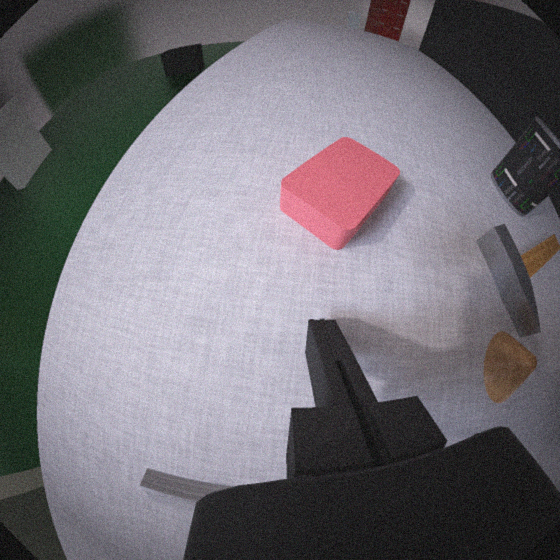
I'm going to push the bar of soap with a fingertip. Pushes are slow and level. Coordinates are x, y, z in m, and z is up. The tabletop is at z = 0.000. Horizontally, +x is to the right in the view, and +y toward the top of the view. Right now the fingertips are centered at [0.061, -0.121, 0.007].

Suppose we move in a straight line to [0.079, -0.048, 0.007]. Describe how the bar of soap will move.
It slides along with almost no turn.

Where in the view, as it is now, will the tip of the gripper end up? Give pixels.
[339, 213]

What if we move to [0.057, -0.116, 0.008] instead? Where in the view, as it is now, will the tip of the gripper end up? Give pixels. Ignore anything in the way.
[312, 324]

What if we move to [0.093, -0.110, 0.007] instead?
[376, 313]

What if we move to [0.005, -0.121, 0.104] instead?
[26, 229]
